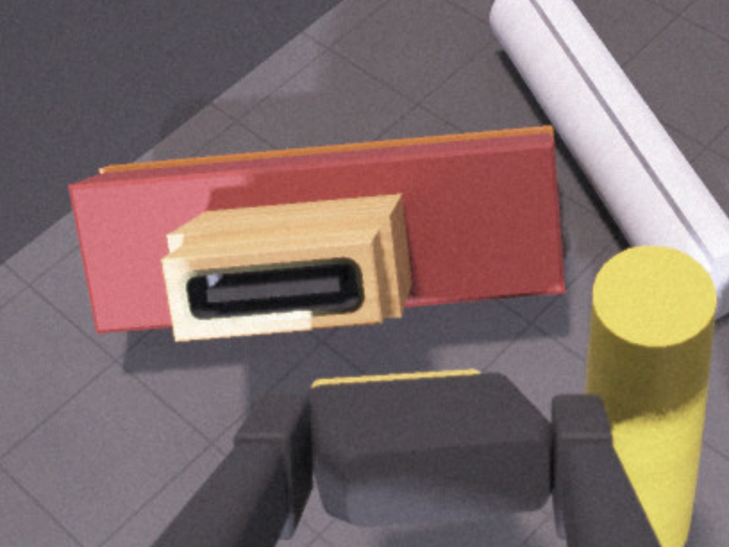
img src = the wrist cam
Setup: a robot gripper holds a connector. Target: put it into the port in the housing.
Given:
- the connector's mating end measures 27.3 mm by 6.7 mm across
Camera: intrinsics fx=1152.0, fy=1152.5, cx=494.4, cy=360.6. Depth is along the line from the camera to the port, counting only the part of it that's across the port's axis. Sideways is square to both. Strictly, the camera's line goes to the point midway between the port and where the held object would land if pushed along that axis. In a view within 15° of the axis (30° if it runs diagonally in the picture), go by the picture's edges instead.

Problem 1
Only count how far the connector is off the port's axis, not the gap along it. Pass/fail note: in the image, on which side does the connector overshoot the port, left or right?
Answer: Right
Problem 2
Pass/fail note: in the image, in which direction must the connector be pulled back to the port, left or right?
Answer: Left
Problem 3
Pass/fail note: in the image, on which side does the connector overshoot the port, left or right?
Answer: Right
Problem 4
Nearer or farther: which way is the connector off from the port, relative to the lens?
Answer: Farther
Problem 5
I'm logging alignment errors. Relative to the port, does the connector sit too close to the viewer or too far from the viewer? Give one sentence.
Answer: It sits too far from the viewer.
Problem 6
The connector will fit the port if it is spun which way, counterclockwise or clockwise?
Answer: counterclockwise
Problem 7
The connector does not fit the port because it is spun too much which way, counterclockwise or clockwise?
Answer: clockwise
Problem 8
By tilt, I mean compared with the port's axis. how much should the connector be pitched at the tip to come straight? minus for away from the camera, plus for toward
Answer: +8°
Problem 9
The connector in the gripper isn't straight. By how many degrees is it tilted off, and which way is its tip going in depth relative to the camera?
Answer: 8°, tip away from the camera
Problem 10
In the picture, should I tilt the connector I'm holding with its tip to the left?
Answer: No
